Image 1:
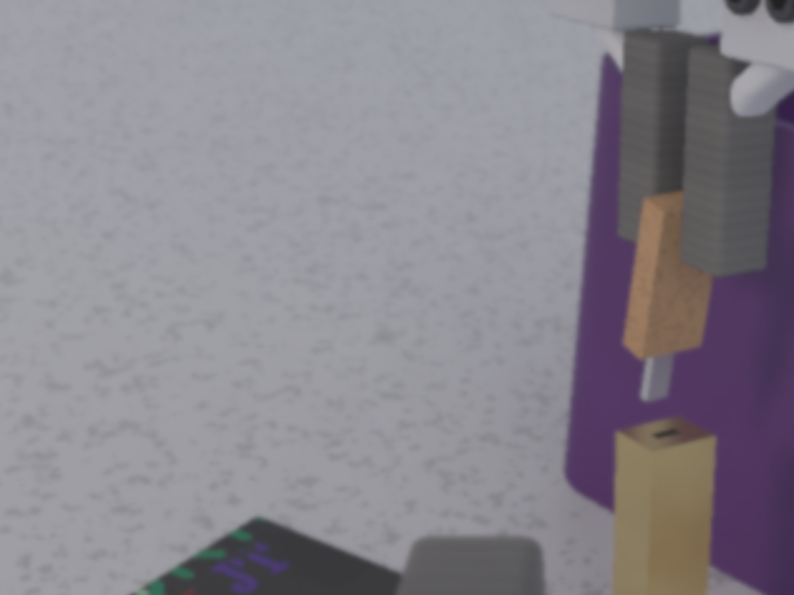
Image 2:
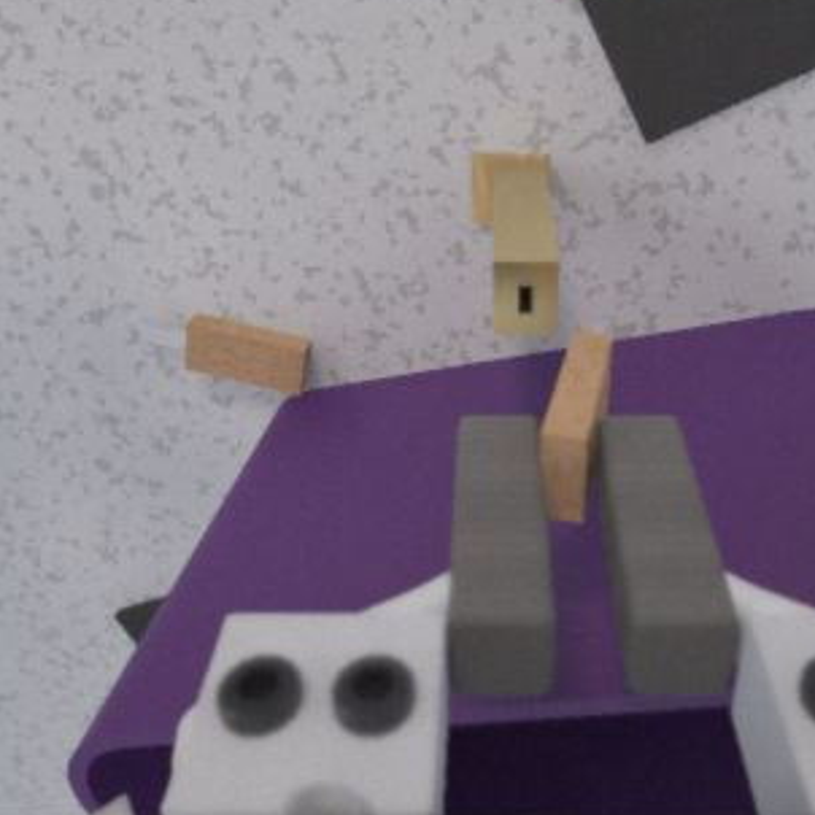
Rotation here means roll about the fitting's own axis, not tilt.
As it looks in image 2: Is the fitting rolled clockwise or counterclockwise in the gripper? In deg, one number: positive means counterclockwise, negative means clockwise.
0
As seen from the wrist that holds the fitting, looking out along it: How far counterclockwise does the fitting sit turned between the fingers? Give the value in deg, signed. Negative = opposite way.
0
